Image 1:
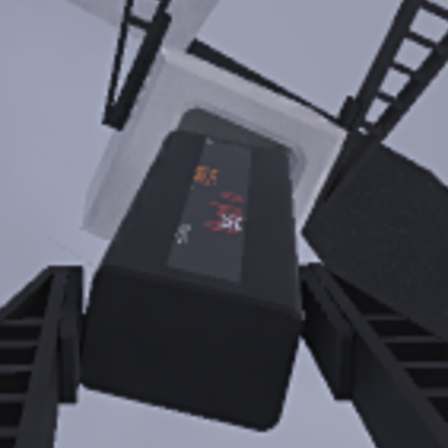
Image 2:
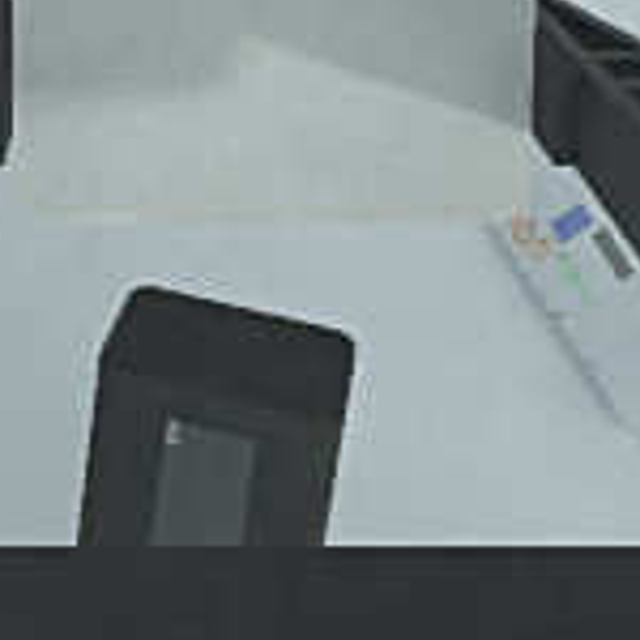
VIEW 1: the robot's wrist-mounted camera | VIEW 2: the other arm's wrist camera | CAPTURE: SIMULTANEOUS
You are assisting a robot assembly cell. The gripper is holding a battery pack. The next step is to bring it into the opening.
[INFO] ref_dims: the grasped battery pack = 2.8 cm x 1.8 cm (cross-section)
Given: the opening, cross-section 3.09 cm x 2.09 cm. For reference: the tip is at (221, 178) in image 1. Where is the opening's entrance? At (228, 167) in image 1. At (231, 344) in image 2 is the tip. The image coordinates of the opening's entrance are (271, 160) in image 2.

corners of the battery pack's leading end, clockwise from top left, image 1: (170, 130), (288, 156), (271, 227), (156, 201)
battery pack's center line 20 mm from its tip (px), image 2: (210, 494)
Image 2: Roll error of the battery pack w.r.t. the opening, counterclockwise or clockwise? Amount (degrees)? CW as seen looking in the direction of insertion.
counterclockwise, 13 degrees
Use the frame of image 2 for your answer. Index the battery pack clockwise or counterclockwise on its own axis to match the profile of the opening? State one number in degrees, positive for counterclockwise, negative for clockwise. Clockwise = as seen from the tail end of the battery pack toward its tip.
-13
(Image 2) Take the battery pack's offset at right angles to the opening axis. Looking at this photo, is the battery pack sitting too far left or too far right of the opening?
It's sitting too far left.
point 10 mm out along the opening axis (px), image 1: (233, 175)
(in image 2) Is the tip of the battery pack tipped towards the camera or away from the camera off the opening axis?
towards
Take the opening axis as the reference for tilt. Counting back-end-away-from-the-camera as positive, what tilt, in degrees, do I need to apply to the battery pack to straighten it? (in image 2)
-5 degrees
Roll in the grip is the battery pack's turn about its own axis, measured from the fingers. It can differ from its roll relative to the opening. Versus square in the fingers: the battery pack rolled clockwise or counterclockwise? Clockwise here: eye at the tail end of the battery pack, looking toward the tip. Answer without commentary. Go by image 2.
clockwise
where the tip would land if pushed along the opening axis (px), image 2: (233, 159)
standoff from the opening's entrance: 22.2 mm
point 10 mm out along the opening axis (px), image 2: (270, 245)
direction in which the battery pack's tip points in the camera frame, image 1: [0.14, -0.22, 0.97]
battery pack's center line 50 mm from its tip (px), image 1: (207, 244)
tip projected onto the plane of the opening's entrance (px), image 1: (212, 161)
